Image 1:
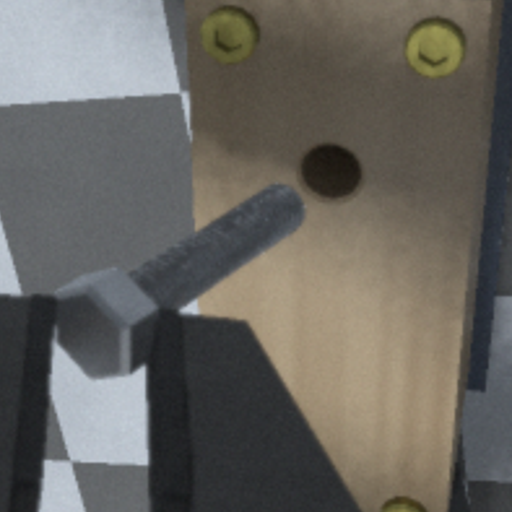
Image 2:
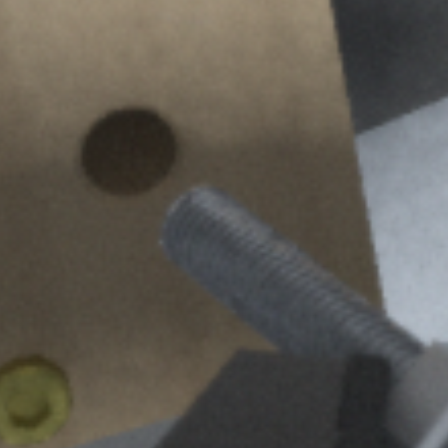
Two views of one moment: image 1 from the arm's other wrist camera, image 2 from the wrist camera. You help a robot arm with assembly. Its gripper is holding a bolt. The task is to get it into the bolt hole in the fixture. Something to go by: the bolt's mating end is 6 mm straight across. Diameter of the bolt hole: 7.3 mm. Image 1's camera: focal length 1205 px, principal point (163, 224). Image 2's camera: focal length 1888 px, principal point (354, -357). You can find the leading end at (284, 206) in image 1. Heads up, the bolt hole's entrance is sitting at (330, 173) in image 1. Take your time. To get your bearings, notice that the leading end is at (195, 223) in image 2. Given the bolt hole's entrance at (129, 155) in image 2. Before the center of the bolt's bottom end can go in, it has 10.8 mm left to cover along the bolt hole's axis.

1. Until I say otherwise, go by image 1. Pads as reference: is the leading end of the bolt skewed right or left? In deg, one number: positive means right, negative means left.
40
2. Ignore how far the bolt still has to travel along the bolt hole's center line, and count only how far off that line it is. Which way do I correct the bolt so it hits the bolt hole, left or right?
right
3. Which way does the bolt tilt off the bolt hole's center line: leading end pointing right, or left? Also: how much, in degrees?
21° right
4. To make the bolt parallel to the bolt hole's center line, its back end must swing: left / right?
Right
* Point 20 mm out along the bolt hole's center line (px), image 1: (296, 259)
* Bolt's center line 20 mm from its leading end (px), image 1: (175, 278)
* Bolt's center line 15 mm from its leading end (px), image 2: (311, 316)
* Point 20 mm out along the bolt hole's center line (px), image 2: (165, 290)
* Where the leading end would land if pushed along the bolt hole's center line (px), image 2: (174, 156)
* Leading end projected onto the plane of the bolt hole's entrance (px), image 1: (303, 163)
